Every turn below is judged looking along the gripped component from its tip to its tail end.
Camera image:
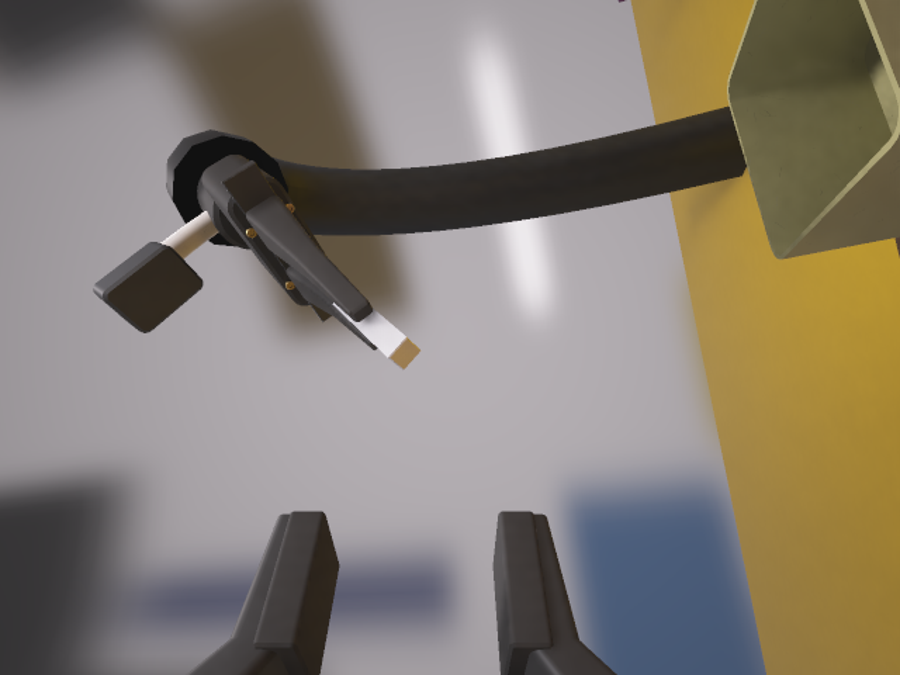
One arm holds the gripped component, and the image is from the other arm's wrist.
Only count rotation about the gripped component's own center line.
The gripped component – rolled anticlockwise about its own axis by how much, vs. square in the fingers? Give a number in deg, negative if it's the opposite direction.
14
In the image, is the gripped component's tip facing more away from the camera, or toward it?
Toward
